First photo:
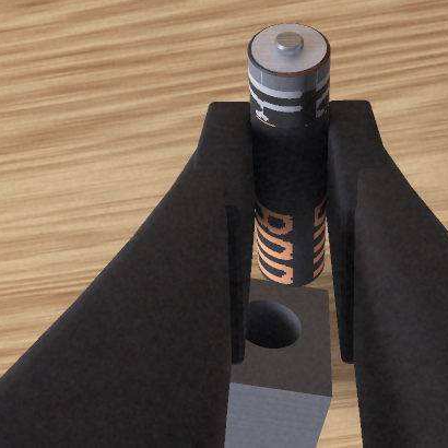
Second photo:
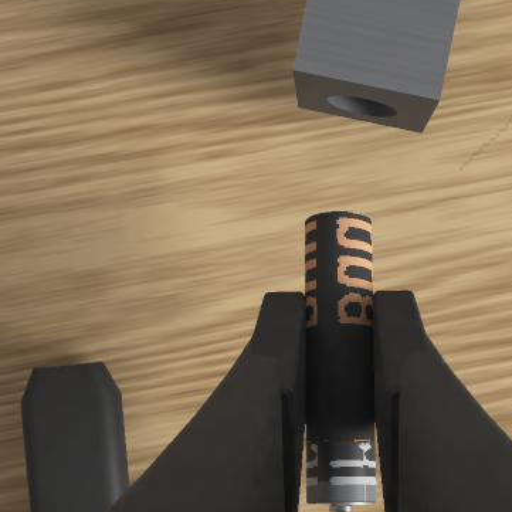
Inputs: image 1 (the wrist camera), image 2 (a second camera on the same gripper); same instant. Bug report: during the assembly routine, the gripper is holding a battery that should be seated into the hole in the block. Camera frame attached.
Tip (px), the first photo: (291, 261)
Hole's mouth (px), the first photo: (268, 323)
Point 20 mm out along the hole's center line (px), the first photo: (291, 235)
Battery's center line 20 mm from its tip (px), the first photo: (290, 176)
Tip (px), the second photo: (338, 220)
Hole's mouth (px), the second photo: (362, 106)
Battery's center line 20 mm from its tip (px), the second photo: (339, 345)
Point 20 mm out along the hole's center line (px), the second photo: (337, 227)
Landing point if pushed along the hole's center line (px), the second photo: (362, 98)
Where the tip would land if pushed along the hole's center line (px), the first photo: (268, 348)
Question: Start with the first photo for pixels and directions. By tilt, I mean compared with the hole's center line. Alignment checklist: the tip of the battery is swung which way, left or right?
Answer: right
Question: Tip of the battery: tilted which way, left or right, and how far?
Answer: 9.5° to the right
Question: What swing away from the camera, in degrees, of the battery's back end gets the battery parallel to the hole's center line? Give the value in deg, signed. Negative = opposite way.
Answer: 14.1
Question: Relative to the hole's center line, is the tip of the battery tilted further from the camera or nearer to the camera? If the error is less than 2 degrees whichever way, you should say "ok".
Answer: Further
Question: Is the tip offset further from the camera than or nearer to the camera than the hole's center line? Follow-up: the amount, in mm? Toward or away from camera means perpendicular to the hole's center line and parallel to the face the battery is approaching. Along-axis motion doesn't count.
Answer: Nearer, 5.9 mm
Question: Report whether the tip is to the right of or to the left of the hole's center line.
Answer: Right
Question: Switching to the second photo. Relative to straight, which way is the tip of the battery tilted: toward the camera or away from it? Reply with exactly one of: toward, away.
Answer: away
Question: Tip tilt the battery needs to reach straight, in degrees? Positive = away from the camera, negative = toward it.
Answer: -12.5°
